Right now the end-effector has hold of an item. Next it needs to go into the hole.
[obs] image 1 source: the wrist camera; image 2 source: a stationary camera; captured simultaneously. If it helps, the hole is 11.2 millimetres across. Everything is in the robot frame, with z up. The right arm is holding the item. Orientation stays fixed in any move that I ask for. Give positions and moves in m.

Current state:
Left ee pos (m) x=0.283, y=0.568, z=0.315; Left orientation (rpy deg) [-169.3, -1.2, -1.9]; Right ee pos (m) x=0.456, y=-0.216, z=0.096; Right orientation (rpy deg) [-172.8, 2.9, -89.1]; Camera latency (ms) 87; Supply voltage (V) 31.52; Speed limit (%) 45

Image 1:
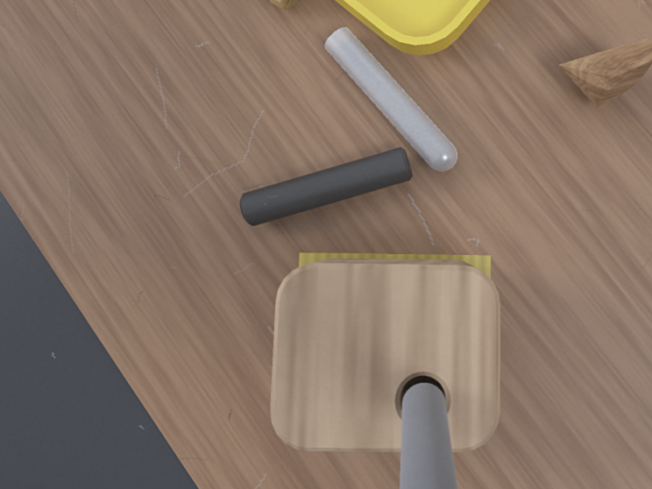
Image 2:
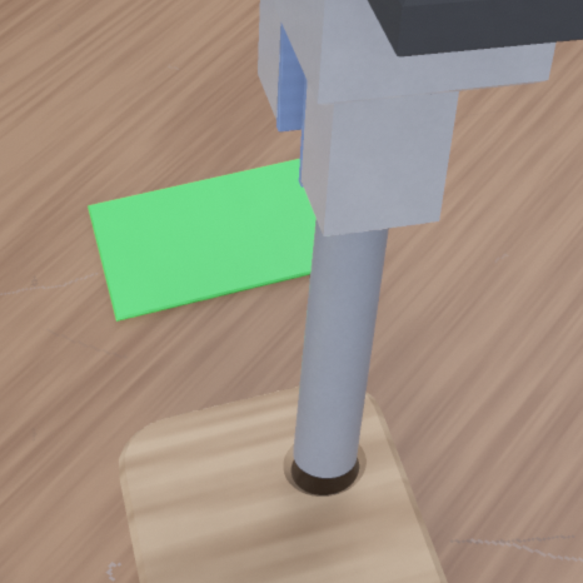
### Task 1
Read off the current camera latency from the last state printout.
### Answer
87 ms
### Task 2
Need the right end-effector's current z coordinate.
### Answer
0.096
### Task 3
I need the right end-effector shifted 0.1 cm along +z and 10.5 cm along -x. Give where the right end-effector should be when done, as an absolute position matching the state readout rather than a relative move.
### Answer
x=0.351, y=-0.216, z=0.097
